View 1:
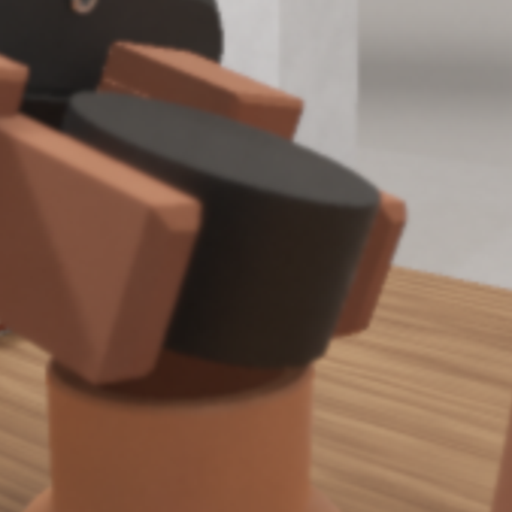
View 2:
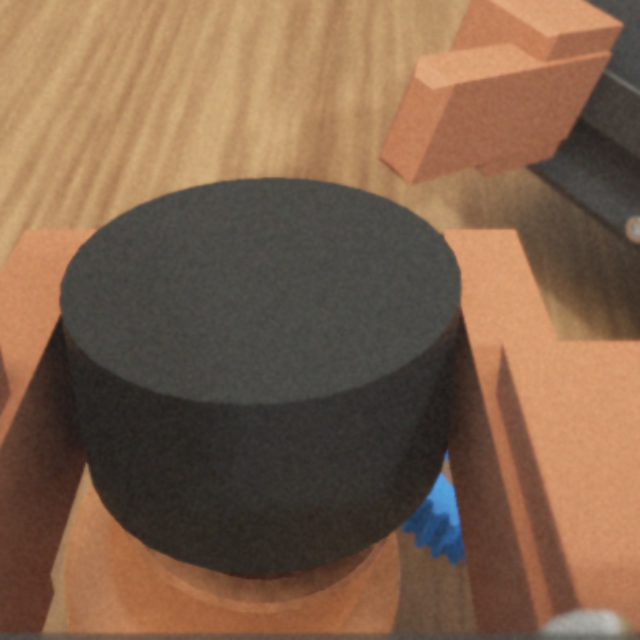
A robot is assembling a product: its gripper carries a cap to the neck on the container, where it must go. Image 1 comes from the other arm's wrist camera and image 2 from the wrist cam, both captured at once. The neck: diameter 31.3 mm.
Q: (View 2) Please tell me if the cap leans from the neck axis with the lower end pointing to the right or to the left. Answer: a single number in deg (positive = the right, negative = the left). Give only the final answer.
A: 12

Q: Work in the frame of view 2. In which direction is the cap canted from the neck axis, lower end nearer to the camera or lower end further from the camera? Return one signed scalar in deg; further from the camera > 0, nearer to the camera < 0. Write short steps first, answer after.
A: Lower end at [269, 422]
10 mm back along its center line: [266, 343]
If it were straight, that would be at [282, 364]
The difference has a component of 19.5 px further from the camera
At about 8.63 px/mm, that's 19.5 / 8.63 = 2.3 mm
Its top leans asin(2.3 / 10) = 13° that way, so its lower end points nearer to the camera
Answer: -13

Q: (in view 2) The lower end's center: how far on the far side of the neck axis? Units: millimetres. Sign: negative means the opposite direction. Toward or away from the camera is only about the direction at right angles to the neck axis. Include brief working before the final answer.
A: View 2: lower end at [269, 422], neck at [260, 458]
View 1: lower end at [178, 298], neck at [179, 359]
Let g be the gap along the axis, d the offset away from view 2's camera, and s the offset to the right in view 2
s ≈ 0.0 mm
In view 2 it looks 3.6 mm out along the axis: 0.5 g + 0.87 d = 3.6
In view 1 it looks 7.0 mm out along the axis: 0.94 g - 0.25 d - 0.23 s = 7.0
Solving: g = 7.4 mm, d = -0.1 mm
Answer: -0.1
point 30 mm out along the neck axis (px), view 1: [176, 101]
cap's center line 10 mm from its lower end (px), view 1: [204, 217]
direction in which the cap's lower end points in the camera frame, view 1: [-0.28, 0.91, 0.32]
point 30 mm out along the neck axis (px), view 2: [303, 276]
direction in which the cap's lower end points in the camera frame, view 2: [0.00, 0.88, 0.47]
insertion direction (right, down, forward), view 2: [-0.17, 0.72, 0.67]
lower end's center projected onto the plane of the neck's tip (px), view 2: [260, 459]
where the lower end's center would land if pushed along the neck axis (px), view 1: [179, 359]
